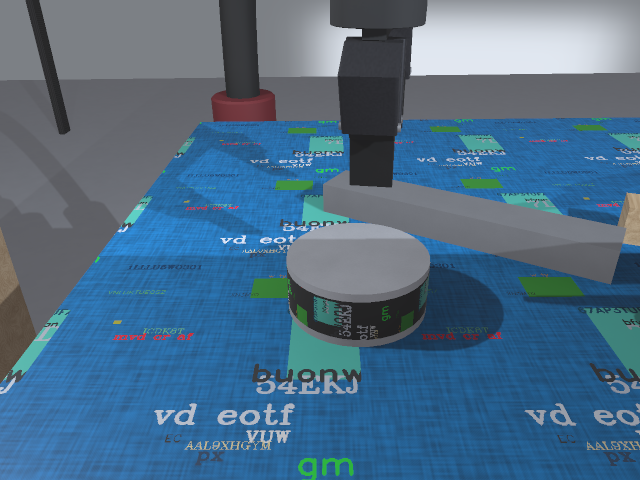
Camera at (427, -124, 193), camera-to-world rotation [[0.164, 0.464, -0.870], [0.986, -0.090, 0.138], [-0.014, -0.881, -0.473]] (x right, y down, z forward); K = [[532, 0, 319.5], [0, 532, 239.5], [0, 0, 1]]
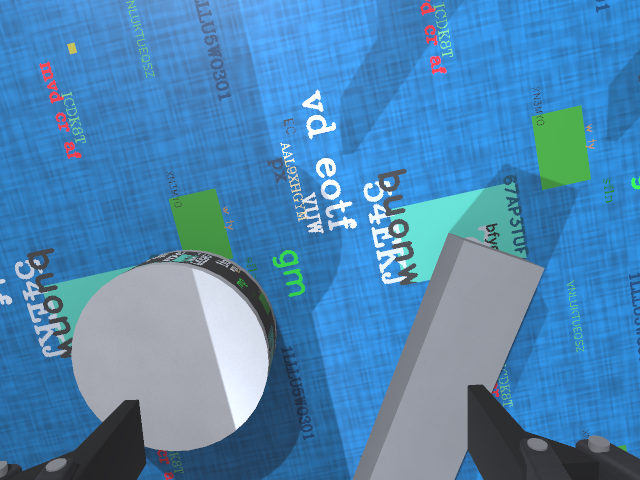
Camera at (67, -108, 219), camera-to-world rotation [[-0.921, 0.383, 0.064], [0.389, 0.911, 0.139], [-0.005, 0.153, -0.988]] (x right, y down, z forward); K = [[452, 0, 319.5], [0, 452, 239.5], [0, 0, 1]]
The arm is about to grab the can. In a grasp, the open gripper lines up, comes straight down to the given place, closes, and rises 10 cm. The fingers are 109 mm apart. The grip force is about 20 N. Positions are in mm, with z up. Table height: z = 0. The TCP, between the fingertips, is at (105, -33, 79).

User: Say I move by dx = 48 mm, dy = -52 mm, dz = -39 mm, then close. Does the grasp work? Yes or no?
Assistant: No

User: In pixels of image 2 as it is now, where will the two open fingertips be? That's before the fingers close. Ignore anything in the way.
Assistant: (20, 313) and (284, 300)

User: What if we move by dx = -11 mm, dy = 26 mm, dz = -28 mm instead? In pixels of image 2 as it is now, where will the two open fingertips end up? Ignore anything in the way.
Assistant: (222, 437) and (492, 426)

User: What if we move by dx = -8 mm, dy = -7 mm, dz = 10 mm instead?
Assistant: (142, 423) and (494, 407)
